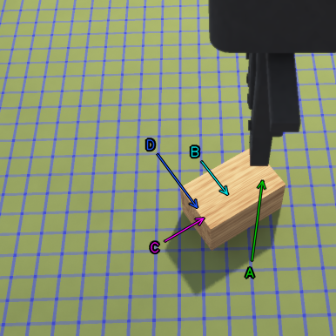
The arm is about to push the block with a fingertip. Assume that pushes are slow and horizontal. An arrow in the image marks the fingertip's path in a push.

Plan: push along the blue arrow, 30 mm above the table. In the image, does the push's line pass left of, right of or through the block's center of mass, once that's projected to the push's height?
Left of it

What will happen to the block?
It slides, and turns counterclockwise by about 25° (seen from above).
